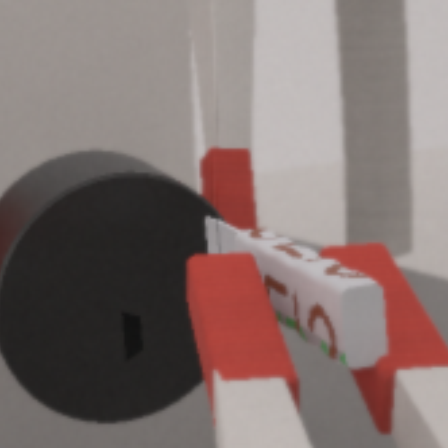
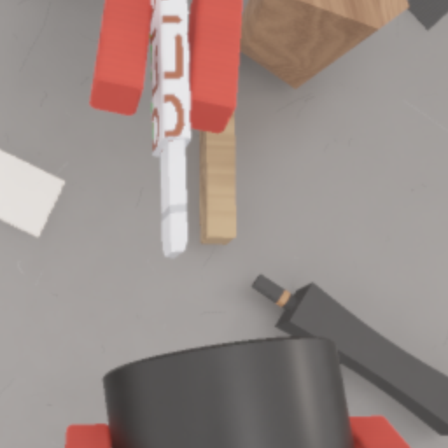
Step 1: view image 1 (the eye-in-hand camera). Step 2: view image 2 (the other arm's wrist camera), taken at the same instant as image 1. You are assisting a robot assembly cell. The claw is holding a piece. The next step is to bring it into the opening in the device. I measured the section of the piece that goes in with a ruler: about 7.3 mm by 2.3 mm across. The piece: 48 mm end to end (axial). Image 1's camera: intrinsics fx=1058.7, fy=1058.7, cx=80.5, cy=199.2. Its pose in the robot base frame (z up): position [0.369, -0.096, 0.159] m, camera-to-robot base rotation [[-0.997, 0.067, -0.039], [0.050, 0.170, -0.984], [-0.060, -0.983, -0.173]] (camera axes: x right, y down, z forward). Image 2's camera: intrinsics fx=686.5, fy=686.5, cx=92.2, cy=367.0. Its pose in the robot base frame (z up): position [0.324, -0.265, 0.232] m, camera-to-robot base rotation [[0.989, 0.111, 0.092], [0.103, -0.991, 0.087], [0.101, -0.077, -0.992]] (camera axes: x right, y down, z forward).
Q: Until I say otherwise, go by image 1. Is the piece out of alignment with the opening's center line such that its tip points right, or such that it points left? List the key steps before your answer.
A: Tip at (213, 239)
30 mm back along its center line: (294, 286)
If it were straight, that would be at (319, 310)
The difference has a component of 25.2 px left
At about 8.25 px/mm, that's 25.2 / 8.25 = 3.1 mm
Its back end leans asin(3.1 / 30) = 6° that way, so its tip points right
Final answer: right
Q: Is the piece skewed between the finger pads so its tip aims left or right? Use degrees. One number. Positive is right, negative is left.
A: -10
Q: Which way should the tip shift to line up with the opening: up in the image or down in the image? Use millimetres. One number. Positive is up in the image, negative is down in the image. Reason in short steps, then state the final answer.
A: Tip at (213, 239), opening at (132, 335)
Gap along the axis ≈ 15.9 mm
Pushed straight in, it lands at (172, 212)
Its miss has a component of 119.6 px up in the image
Scale that way ≈ 6.26 px/mm
Offset = 119.6 / 6.26 = 19.1 mm
Final answer: -19.1
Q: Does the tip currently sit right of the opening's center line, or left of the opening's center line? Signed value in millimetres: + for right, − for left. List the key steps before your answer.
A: Tip at (213, 239), opening at (132, 335)
Gap along the axis ≈ 15.9 mm
Pushed straight in, it lands at (172, 212)
Its miss has a component of 37.3 px right
Scale that way ≈ 6.2 px/mm
Offset = 37.3 / 6.2 = 6.0 mm
Final answer: 6.0
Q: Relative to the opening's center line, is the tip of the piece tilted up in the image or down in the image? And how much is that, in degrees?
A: down, 6°
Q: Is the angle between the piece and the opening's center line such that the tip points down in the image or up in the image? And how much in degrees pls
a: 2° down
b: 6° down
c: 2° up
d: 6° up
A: b
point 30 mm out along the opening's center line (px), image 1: (208, 416)
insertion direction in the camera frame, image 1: [-0.27, -0.23, 0.93]
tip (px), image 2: (173, 254)
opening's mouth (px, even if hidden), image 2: (200, 366)
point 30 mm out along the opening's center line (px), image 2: (177, 211)
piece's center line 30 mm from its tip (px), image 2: (169, 69)
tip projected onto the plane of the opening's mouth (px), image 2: (188, 352)
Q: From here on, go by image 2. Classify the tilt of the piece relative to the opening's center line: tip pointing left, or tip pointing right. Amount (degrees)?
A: left, 7°
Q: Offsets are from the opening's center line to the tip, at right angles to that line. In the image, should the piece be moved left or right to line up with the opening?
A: Right
